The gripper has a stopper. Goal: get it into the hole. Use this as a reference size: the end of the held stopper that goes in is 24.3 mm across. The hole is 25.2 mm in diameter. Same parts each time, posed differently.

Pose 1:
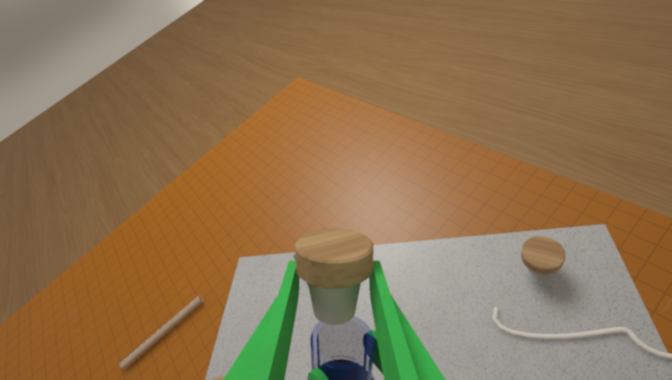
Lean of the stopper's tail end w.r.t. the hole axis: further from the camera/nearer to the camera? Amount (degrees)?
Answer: further, 10.8 deg

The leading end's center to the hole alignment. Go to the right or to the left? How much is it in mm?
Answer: right, 3.9 mm

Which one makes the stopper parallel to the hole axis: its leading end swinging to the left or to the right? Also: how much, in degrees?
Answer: left, 0.4 deg

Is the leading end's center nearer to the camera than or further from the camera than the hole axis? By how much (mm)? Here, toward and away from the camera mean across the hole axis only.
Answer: nearer, 1.0 mm

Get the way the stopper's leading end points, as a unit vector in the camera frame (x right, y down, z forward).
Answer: [0.00, 0.96, 0.27]

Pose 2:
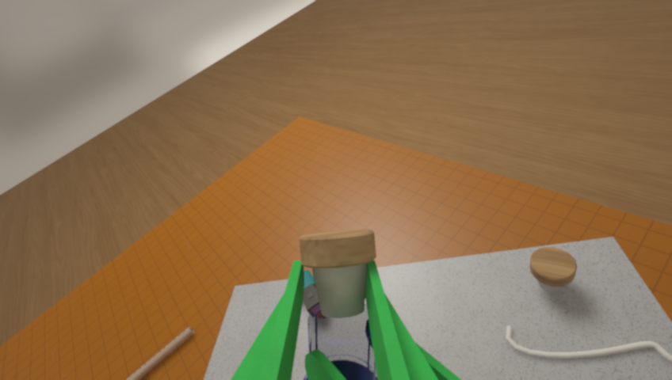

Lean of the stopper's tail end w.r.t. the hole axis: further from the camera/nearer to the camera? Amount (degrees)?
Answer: further, 20.3 deg

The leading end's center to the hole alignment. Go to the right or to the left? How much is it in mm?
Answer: 0.0 mm

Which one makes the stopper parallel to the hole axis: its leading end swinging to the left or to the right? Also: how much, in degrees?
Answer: left, 5.5 deg

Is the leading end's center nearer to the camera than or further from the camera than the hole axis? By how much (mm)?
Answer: 0.0 mm

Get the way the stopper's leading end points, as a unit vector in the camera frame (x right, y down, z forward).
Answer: [0.08, 0.99, -0.06]

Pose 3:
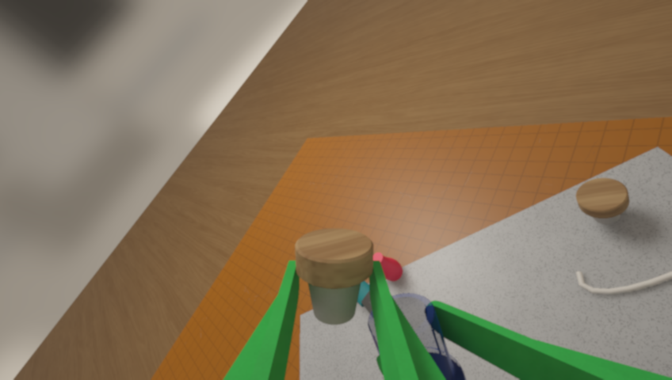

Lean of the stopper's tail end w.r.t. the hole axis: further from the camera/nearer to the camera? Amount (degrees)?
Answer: nearer, 3.1 deg

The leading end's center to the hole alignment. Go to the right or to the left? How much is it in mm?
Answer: right, 27.8 mm

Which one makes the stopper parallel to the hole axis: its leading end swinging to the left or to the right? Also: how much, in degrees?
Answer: right, 19.6 deg

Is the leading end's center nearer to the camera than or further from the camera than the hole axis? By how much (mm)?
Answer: further, 4.3 mm

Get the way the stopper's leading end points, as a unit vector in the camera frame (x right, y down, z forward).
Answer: [0.00, 0.96, 0.27]

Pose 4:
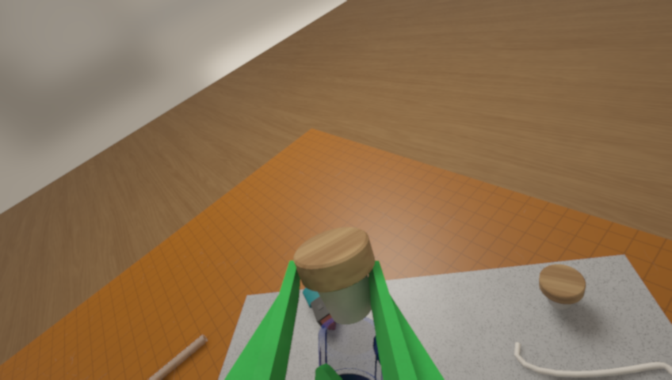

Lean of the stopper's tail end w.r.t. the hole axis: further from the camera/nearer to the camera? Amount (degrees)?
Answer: nearer, 2.0 deg

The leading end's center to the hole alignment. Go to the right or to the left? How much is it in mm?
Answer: 0.0 mm

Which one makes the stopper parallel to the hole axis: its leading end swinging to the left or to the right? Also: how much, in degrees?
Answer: left, 16.5 deg

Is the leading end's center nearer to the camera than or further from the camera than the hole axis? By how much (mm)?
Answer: further, 0.1 mm

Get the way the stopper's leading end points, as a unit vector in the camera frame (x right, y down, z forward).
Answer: [0.28, 0.92, 0.27]

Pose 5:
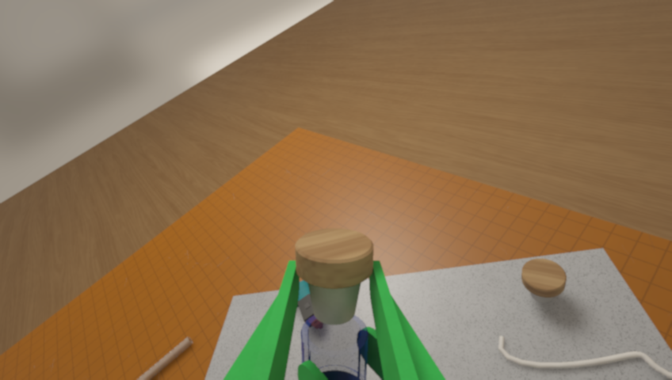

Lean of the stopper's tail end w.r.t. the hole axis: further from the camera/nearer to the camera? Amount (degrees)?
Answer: 0.0 deg

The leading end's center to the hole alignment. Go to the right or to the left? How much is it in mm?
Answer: 0.0 mm

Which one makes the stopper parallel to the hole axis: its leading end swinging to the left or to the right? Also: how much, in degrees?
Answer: 0.0 deg

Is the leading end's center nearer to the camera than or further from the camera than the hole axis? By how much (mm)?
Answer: 0.0 mm

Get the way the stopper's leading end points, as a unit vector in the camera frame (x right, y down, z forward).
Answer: [0.00, 0.96, 0.27]

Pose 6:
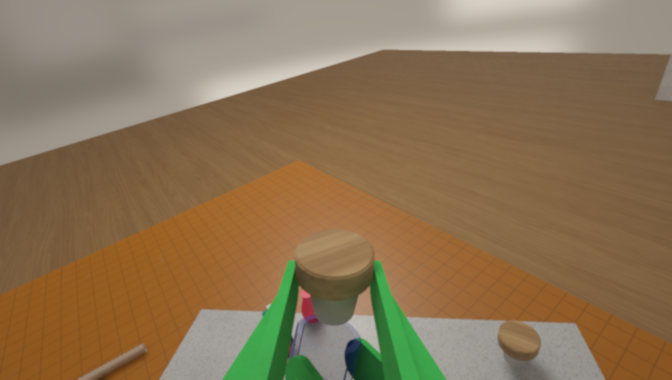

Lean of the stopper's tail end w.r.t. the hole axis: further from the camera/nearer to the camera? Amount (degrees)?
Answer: nearer, 21.4 deg

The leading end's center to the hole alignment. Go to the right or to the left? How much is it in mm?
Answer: right, 0.1 mm

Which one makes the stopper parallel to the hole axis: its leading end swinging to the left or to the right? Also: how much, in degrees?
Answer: left, 8.8 deg

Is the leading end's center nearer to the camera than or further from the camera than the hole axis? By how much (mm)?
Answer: further, 0.4 mm

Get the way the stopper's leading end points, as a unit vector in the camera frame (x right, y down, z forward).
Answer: [-0.01, 0.89, 0.45]

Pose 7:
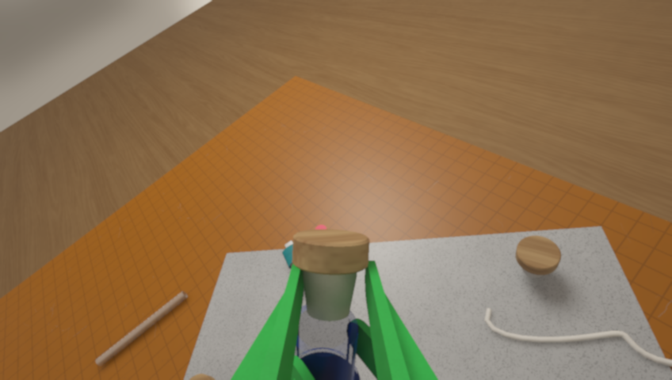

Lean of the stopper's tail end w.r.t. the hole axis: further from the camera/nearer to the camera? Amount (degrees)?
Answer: further, 22.0 deg

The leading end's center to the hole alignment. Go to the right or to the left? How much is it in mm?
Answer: left, 1.7 mm

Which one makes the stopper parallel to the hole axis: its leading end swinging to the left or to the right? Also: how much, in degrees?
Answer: right, 0.4 deg

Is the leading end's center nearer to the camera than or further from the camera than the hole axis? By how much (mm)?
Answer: further, 1.4 mm

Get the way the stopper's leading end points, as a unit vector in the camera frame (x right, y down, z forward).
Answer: [-0.05, 1.00, 0.05]

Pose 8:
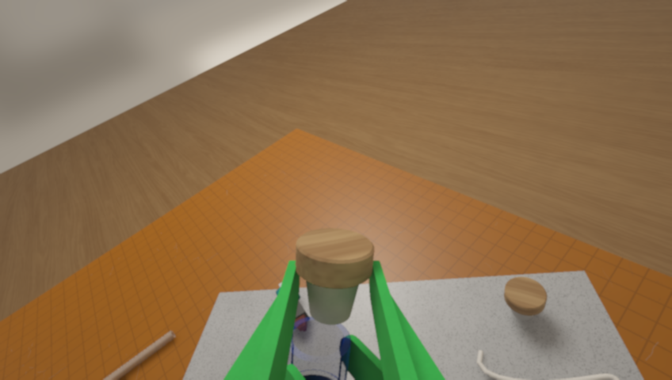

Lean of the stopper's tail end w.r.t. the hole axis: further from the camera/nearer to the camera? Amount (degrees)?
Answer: nearer, 0.3 deg

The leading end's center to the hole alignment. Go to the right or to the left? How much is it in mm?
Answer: left, 4.7 mm

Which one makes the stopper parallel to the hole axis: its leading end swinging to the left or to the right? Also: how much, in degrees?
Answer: left, 0.4 deg

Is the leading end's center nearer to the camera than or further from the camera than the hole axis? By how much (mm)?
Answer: nearer, 2.6 mm

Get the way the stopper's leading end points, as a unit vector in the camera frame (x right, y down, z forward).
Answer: [-0.07, 0.96, 0.26]
